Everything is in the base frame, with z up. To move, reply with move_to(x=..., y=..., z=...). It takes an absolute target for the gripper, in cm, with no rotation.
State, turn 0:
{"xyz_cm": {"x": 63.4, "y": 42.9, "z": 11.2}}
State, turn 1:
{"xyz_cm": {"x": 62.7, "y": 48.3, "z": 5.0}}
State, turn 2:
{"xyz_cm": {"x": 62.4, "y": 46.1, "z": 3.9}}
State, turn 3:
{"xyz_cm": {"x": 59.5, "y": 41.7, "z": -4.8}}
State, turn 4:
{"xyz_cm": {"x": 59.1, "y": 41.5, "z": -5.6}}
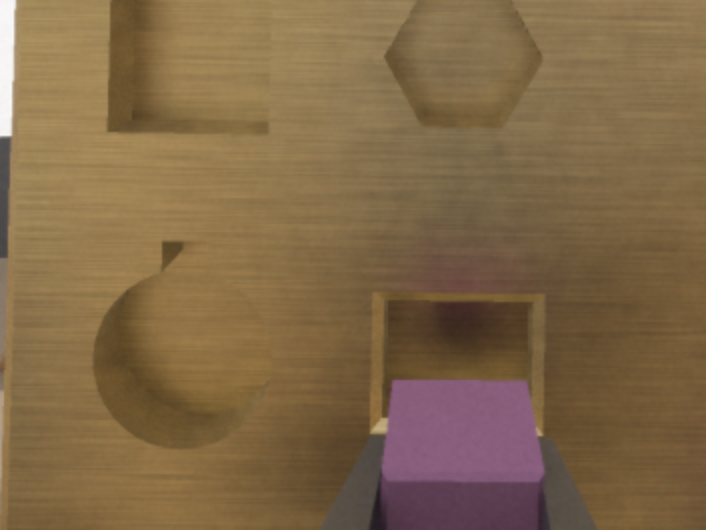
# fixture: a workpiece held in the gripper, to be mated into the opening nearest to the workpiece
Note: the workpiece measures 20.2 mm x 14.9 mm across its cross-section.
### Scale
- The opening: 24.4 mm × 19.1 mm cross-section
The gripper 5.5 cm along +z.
move_to(x=59.1, y=41.5, z=-0.1)
